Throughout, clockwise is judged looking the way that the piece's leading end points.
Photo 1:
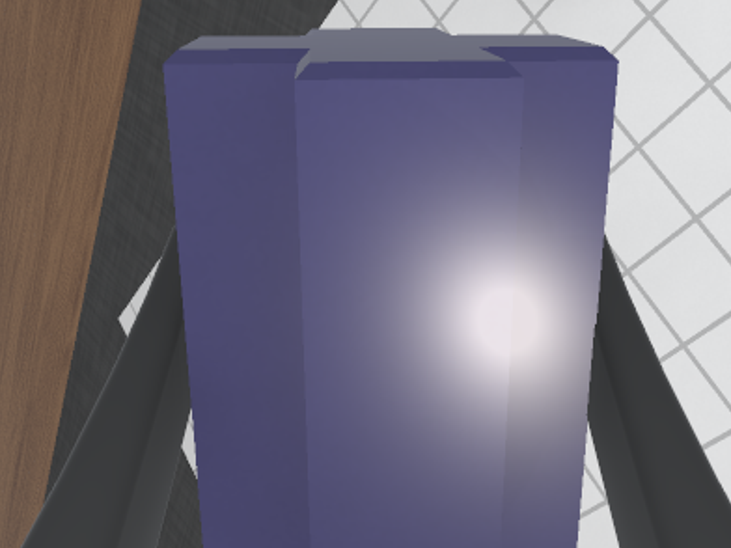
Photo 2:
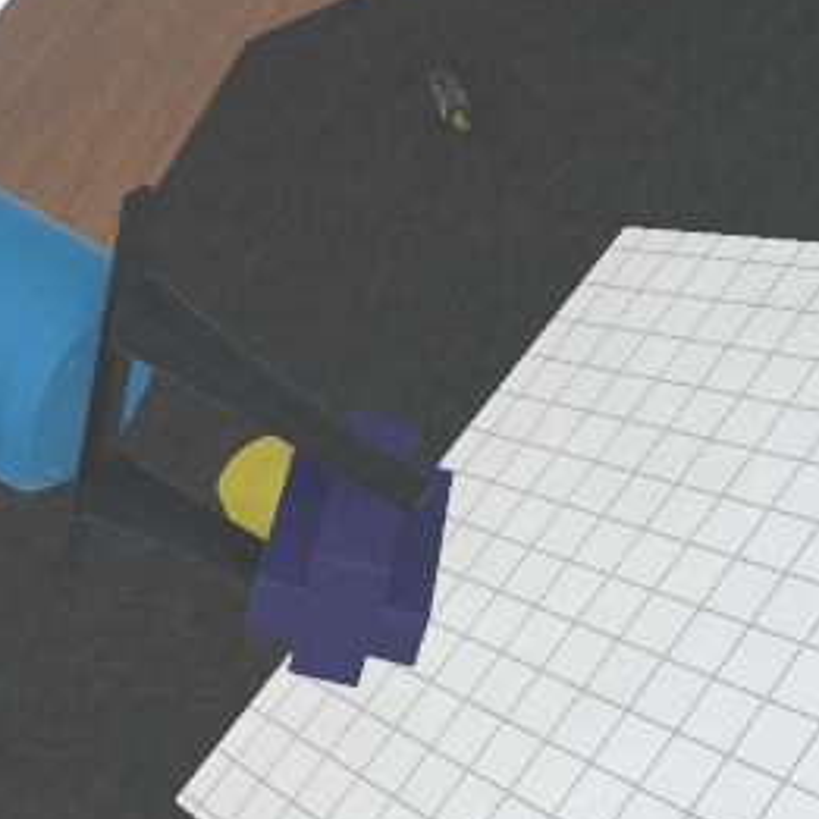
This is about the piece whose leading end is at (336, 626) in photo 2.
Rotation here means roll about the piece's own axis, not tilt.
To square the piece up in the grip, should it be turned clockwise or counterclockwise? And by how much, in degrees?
Counterclockwise, 5°
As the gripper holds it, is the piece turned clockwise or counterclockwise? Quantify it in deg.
Clockwise, 5°
